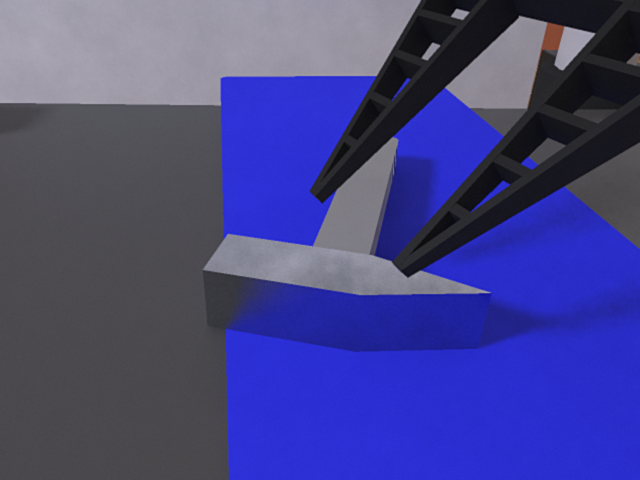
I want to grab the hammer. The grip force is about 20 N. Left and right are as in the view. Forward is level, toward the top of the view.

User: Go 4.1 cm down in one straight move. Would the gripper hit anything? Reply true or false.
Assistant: true
